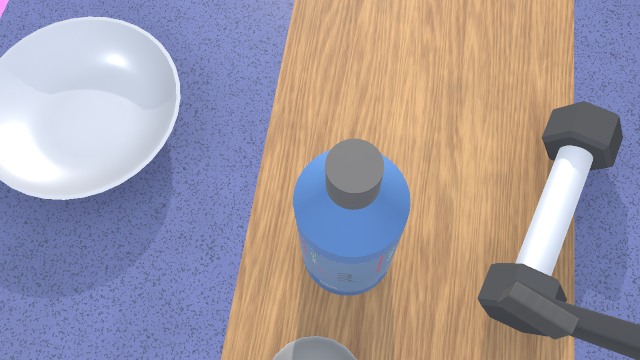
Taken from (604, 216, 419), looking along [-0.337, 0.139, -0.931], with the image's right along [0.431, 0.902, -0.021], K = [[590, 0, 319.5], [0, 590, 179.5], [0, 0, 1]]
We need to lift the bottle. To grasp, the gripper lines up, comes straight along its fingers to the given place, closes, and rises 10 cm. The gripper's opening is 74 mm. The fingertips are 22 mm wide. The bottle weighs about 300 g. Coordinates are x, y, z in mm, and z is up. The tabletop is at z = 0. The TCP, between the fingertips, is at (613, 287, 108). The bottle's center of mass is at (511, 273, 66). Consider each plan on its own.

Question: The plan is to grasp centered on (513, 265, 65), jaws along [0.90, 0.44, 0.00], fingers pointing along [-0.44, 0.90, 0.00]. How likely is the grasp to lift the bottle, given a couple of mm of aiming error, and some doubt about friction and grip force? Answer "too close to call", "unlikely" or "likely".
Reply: likely

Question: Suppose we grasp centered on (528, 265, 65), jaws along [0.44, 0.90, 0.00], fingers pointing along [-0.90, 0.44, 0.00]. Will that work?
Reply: No

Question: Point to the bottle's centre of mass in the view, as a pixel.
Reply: (349, 224)

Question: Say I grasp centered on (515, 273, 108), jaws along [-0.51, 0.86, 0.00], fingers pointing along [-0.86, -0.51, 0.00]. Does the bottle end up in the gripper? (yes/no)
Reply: yes

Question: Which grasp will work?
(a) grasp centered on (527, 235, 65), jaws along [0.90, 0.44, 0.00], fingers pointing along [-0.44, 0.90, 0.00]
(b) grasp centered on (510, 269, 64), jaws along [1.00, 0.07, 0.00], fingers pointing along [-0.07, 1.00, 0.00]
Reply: (b)
